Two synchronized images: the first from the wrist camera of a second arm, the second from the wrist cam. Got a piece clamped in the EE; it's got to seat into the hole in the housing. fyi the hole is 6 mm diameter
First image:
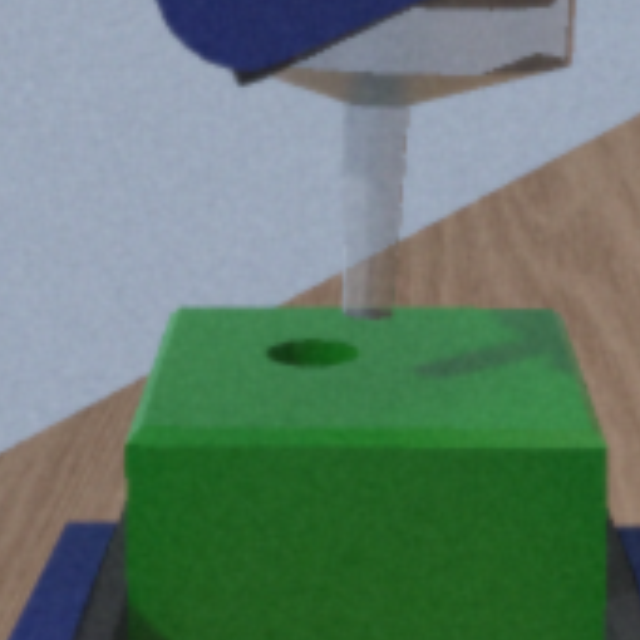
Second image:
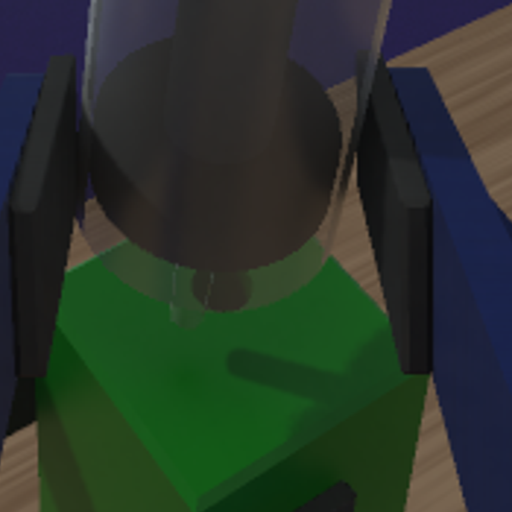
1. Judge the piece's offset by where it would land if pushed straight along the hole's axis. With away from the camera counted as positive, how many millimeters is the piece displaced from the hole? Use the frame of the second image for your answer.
-7.0 mm
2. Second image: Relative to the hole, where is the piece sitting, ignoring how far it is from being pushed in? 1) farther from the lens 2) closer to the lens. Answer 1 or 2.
2
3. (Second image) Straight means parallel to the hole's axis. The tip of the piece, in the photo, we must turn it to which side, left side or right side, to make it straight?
right
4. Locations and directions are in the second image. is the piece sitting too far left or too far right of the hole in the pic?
too far left
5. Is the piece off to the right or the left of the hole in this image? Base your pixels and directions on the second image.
The left
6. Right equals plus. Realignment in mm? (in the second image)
3.1 mm
